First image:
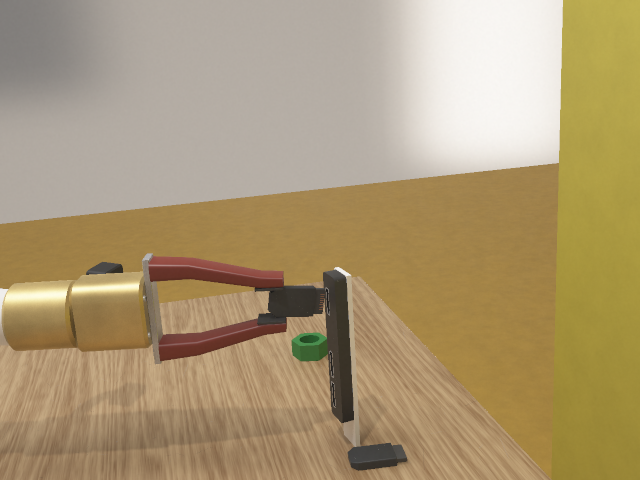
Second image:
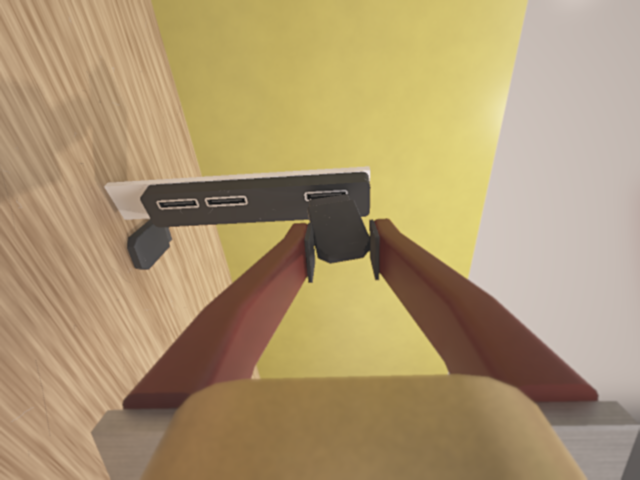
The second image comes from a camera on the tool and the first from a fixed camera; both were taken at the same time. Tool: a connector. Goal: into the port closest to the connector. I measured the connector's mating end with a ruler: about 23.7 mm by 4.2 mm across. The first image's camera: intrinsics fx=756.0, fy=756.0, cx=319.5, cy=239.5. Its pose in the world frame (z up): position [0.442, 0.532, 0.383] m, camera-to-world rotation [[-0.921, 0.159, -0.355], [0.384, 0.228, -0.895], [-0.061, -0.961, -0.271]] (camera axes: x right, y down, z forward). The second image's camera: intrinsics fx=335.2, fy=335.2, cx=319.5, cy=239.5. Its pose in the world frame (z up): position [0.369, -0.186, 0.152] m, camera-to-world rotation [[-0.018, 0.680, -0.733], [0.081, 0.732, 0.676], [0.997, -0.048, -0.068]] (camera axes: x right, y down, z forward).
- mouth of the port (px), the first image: (327, 301)
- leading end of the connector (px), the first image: (323, 300)
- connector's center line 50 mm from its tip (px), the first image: (270, 301)
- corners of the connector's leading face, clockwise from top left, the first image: (323, 287), (325, 289), (322, 314), (321, 312)
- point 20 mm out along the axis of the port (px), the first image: (307, 305)
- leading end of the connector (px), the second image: (328, 199)
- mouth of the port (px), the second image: (326, 195)
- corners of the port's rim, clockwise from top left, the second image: (306, 193), (345, 191), (346, 197), (306, 199)
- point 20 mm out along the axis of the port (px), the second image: (326, 216)
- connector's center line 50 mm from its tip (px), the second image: (346, 255)
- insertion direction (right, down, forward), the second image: [0.02, -0.68, 0.73]
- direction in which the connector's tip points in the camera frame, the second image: [-0.16, -0.63, 0.76]
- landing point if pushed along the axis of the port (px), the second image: (328, 195)
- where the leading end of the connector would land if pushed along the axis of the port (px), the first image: (327, 300)
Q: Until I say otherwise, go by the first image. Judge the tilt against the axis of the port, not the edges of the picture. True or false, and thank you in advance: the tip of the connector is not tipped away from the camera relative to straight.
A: False
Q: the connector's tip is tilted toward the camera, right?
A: no
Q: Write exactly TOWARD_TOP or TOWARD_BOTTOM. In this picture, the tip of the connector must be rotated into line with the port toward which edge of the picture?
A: TOWARD_TOP
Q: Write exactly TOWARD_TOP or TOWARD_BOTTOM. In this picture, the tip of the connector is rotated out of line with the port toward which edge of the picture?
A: TOWARD_BOTTOM
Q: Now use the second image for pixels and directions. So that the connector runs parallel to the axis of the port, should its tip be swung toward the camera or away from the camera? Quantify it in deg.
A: toward, 3 degrees
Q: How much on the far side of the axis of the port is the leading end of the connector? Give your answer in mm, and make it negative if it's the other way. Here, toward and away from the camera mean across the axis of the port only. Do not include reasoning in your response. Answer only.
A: 0
